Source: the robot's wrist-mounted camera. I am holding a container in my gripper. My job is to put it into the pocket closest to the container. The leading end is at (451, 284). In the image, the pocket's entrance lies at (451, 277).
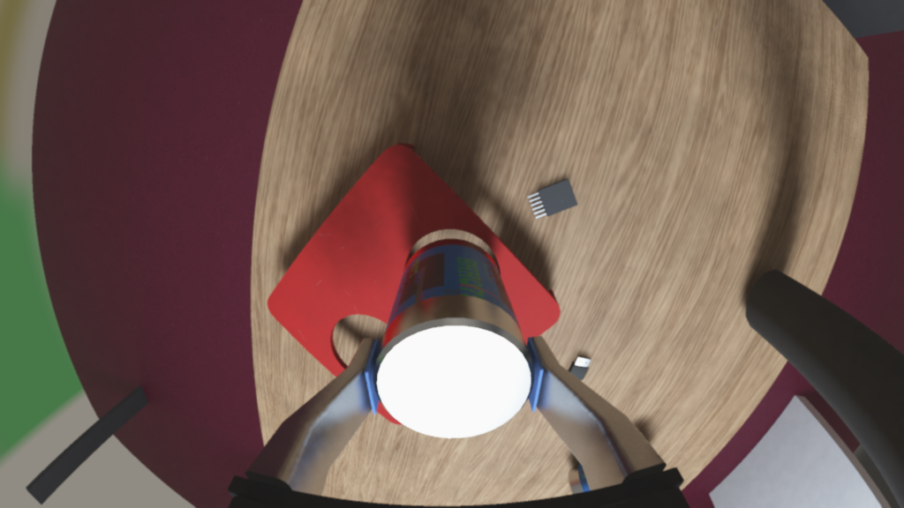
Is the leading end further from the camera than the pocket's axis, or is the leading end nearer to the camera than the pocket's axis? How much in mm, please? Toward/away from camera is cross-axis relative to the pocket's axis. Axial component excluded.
6.4 mm nearer
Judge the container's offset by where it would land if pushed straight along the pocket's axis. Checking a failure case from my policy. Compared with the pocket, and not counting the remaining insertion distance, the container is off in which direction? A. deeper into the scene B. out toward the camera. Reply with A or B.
B
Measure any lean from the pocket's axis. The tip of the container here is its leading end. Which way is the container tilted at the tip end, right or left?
Left
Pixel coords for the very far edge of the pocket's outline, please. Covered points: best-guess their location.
(437, 317)
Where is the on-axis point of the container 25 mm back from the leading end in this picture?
(451, 303)
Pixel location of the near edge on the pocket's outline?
(467, 232)
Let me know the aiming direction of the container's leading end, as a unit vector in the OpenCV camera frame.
[-0.01, -0.33, 0.94]
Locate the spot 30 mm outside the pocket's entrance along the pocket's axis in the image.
(445, 294)
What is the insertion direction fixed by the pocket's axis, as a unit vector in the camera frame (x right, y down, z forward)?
[0.13, -0.29, 0.95]
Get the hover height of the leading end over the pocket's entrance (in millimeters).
26.7
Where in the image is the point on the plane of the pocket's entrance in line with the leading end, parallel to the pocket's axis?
(456, 270)
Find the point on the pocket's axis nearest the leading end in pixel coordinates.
(445, 292)
